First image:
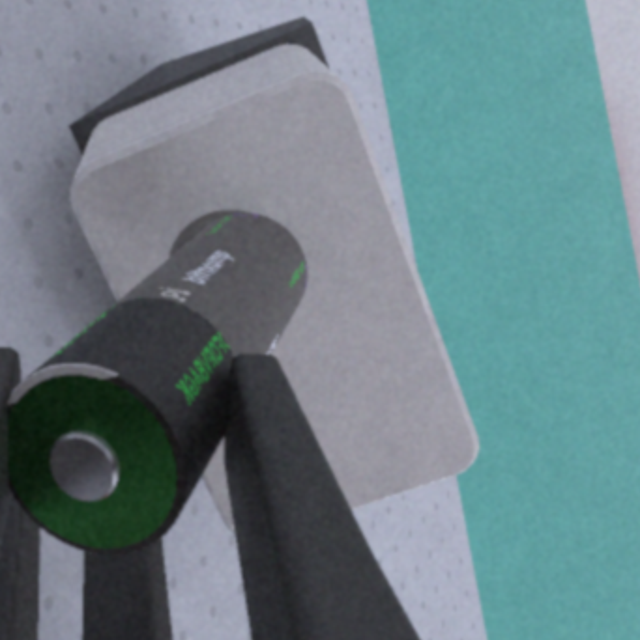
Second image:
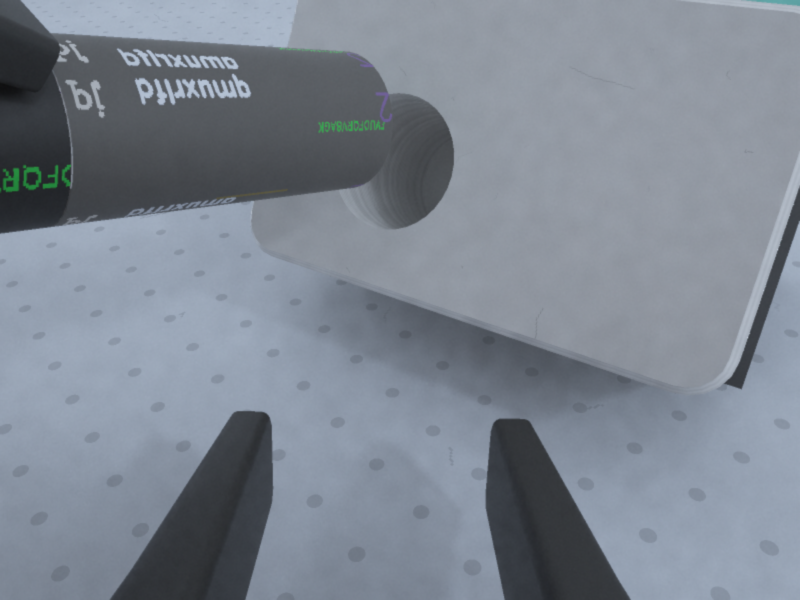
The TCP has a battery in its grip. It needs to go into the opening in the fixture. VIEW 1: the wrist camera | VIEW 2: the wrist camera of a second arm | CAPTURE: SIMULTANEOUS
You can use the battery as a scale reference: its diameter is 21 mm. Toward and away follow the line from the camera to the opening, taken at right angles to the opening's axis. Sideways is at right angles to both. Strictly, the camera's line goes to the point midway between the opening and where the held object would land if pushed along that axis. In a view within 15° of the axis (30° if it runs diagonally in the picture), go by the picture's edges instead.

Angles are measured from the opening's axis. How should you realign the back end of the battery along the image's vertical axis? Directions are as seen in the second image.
Tilt it up

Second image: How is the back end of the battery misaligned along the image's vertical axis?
Tilted down

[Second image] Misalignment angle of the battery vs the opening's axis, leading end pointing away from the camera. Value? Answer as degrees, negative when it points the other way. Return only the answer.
-10

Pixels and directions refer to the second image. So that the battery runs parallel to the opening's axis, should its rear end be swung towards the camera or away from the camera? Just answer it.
towards

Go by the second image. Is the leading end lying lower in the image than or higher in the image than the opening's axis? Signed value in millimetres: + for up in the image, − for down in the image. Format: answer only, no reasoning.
4

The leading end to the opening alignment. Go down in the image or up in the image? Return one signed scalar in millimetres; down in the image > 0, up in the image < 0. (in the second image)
4

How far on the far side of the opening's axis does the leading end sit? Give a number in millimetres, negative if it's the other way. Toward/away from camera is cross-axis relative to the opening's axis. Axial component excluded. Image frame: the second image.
3

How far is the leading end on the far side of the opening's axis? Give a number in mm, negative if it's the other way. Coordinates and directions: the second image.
3
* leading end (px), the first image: [248, 270]
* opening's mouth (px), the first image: [229, 267]
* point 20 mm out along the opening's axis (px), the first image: [236, 312]
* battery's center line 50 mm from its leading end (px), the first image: [153, 383]
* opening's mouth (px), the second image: [391, 161]
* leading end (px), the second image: [345, 121]
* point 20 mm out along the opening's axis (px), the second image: [328, 141]
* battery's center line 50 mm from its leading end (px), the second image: [11, 133]
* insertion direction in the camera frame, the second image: [0.46, -0.02, 0.89]
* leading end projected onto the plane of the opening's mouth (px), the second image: [382, 135]
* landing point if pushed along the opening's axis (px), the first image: [243, 246]

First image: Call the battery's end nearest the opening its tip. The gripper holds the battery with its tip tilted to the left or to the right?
The tip is tilted to the right.

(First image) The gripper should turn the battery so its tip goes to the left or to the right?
So the tip goes to the left.
